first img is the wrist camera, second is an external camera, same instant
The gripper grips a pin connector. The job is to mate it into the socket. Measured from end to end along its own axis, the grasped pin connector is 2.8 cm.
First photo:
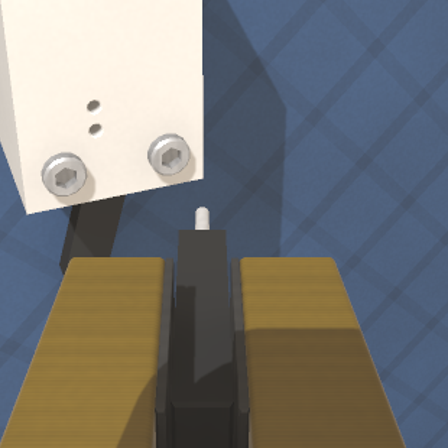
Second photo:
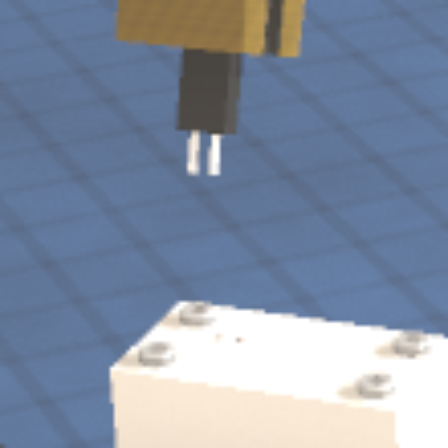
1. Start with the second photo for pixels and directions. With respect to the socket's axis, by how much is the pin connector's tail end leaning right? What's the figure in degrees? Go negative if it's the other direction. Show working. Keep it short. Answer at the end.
Tip at (202, 173)
10 mm back along its center line: (208, 107)
If it were straight, that would be at (198, 111)
The difference has a component of 10.2 px right
At about 6.65 px/mm, that's 10.2 / 6.65 = 1.5 mm
Its tail end leans asin(1.5 / 10) = 9° that way, so its tip points left
Final answer: 9
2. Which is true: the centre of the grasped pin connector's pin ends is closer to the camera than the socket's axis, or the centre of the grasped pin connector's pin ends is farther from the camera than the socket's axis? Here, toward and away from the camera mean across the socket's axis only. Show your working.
The second photo: tip at (202, 173), socket at (226, 338)
The first photo: tip at (202, 226), socket at (95, 119)
Let g be the gap along the axis, d the offset away from the second photo's camera, and s the offset to the right in the second photo
s ≈ -1.8 mm
In the second photo it looks 25.2 mm out along the axis: 0.9 g + 0.43 d = 25.2
In the first photo it looks 3.4 mm across the axis (right is positive): -1.0 d - 0.01 s = 3.4
Solving: g = 29.6 mm, d = -3.4 mm
Final answer: Closer
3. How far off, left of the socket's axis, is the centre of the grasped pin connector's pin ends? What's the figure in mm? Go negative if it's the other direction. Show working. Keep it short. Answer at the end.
Tip at (202, 173), socket at (226, 338)
Gap along the axis ≈ 29.4 mm
Pushed straight in, it lands at (215, 348)
Its miss has a component of 11.9 px left
Scale that way ≈ 6.42 px/mm
Offset = 11.9 / 6.42 = 1.9 mm
Final answer: 1.9
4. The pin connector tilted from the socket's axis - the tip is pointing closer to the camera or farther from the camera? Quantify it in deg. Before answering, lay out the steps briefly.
If it were straight, the pin connector would be seen about 67° from end-on
It's seen about 87° from end-on
Its tail end leans 87 - 67 = 20° farther from the camera, so its tip points closer to the camera
Final answer: 20° closer
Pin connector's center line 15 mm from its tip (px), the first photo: (202, 322)
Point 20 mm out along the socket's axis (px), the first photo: (140, 189)
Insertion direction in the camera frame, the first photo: [-0.37, -0.41, 0.83]
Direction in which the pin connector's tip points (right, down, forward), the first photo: [0.00, -0.45, 0.89]
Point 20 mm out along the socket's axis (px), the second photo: (218, 220)
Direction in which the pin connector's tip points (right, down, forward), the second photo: [-0.10, 0.99, 0.14]
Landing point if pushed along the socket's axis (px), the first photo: (122, 115)
